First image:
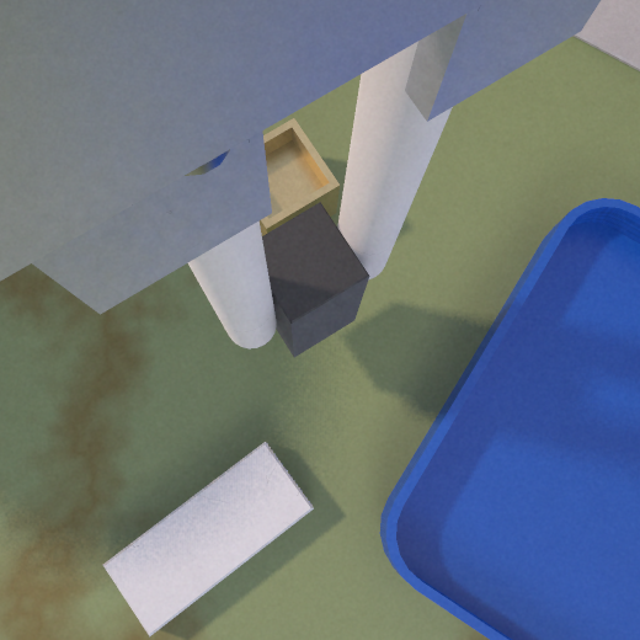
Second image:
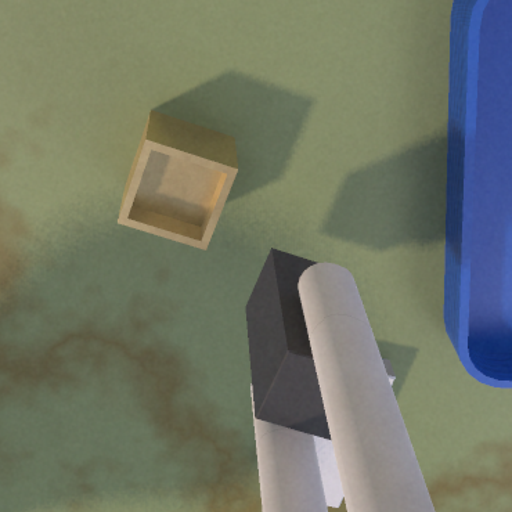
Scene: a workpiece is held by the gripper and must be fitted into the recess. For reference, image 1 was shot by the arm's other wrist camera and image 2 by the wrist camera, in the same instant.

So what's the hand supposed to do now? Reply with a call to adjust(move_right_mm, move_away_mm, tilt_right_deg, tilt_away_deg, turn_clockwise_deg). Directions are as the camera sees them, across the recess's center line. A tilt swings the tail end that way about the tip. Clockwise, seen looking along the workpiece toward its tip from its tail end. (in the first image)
adjust(-5.1, 38.3, 0, 0, 0)
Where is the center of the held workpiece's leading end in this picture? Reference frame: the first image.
(305, 309)
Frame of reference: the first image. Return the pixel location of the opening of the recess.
(280, 172)
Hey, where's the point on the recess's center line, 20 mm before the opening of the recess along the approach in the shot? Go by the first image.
(278, 139)
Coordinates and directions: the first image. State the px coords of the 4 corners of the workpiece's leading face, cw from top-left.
(256, 298), (316, 262), (354, 320), (294, 358)
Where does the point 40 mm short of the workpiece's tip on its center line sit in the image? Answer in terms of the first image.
(305, 266)
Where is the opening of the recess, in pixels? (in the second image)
(176, 196)
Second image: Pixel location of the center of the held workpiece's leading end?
(291, 287)
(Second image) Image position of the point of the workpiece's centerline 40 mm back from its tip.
(310, 385)
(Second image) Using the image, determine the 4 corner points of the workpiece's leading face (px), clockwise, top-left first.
(271, 247), (339, 268), (311, 326), (245, 306)
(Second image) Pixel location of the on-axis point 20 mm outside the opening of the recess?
(174, 234)
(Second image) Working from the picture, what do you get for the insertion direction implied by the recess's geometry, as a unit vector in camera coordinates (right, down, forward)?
[0.01, -0.41, 0.91]
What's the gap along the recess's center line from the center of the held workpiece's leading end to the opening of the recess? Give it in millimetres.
0.2 mm
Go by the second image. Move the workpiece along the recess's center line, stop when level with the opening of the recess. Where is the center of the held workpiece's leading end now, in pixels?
(291, 287)
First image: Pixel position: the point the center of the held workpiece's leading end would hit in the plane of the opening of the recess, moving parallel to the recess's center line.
(305, 309)
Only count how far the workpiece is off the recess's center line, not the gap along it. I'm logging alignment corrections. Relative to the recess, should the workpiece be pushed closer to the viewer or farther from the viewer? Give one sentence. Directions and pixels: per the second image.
It should be pushed closer to the viewer.
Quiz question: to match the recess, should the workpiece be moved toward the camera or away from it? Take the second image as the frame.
Toward it
